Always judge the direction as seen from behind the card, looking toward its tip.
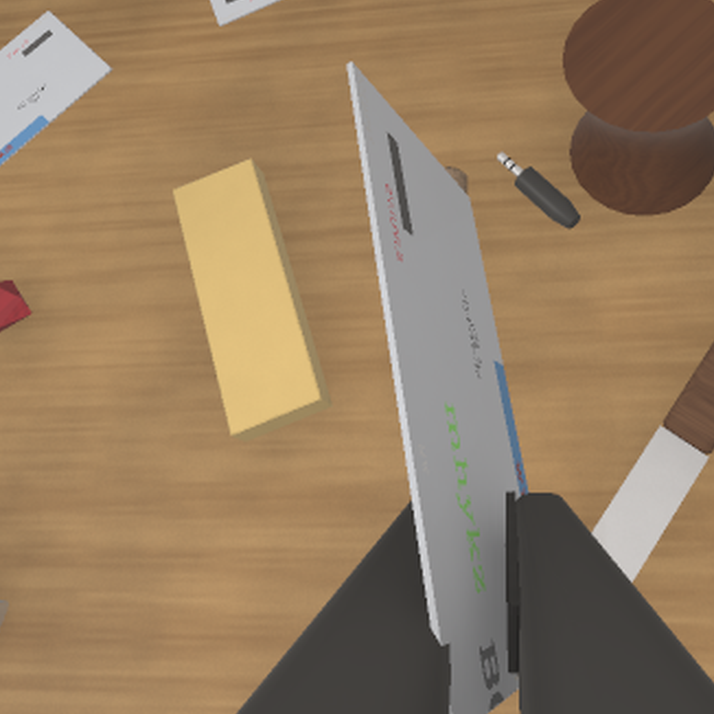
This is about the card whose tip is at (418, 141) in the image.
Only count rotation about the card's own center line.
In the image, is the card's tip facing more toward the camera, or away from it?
away
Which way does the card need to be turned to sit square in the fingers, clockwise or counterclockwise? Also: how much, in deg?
clockwise, 17.2 deg
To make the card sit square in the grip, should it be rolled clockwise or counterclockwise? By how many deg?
clockwise, 17.2 deg
